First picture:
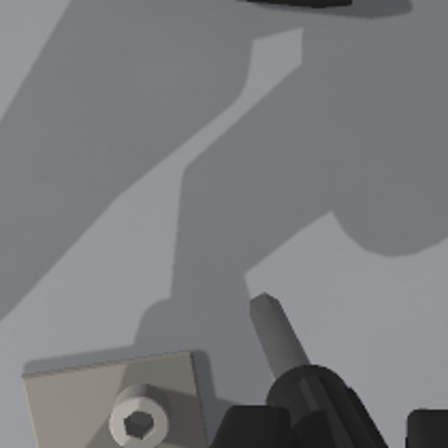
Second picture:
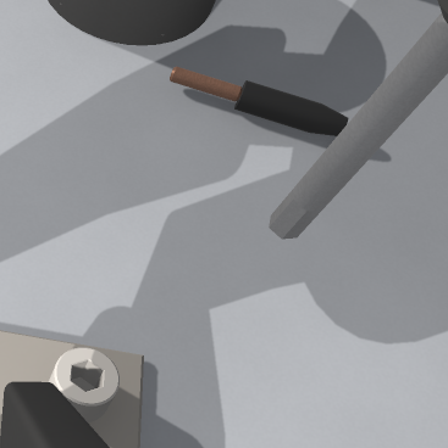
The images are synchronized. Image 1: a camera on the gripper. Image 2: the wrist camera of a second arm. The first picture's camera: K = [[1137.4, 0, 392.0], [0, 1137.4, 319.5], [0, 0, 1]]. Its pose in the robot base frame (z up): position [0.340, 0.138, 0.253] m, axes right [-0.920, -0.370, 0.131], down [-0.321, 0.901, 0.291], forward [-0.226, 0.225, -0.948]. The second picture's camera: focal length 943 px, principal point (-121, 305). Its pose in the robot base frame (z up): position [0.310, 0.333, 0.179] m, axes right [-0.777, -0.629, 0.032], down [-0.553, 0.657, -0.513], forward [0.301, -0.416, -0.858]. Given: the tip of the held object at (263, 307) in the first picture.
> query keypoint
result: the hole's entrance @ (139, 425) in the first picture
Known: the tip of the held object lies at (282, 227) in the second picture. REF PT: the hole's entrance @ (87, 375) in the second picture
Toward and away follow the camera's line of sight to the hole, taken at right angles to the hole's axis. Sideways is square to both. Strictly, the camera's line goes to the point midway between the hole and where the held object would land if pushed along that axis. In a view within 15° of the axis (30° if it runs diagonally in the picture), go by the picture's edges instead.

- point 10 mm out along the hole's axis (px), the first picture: (136, 442)
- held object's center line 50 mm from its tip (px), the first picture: (301, 390)
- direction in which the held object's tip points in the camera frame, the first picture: [-0.23, -0.28, 0.93]
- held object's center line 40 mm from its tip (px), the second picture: (407, 85)
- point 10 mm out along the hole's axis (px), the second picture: (99, 351)
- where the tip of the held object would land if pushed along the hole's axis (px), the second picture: (244, 283)
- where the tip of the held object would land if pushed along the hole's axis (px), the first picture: (261, 281)
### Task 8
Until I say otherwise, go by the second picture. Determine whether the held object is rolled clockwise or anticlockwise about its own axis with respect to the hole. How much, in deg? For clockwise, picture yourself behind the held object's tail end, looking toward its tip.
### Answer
clockwise, 9 degrees
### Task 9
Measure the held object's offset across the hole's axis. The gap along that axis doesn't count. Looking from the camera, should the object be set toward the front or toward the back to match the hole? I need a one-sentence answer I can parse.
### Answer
It should be set toward the front.
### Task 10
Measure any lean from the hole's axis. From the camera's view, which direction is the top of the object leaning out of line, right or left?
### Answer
Right
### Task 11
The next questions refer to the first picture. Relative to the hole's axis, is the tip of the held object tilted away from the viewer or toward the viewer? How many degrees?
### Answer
away, 1 degree
